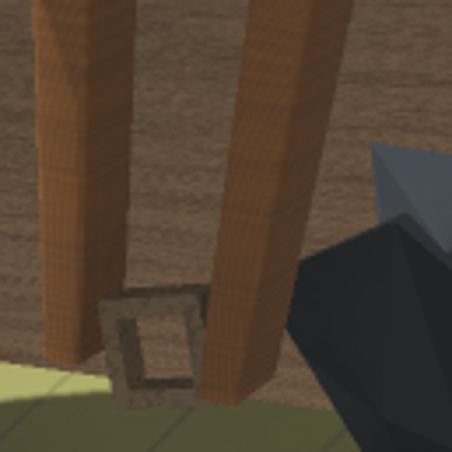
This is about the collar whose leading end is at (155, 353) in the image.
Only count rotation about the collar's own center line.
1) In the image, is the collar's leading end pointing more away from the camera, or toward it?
Toward
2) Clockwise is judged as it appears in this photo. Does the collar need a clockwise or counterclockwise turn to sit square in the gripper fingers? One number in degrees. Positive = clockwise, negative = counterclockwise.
15.6
